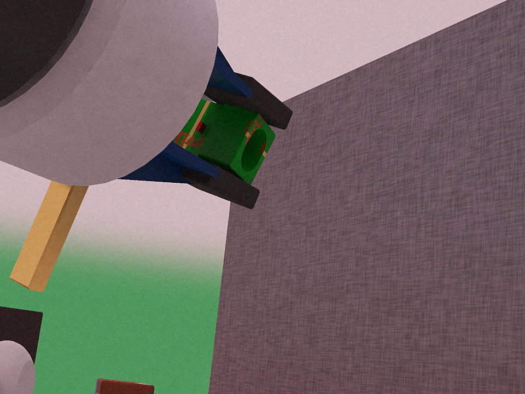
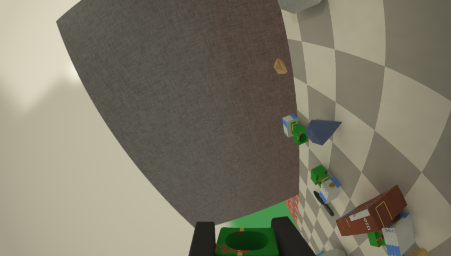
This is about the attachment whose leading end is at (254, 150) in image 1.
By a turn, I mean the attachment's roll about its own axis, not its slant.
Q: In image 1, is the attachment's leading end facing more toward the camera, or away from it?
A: Toward
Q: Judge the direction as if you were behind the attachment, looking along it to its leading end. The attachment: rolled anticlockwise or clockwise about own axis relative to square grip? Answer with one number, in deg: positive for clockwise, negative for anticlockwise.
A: -9
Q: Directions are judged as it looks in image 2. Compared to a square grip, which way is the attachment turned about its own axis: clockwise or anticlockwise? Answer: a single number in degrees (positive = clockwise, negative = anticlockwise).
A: 9
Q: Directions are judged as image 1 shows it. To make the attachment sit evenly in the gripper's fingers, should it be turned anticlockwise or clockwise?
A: Anticlockwise
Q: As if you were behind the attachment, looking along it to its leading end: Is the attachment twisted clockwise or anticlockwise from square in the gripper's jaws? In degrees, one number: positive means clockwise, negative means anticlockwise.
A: -9
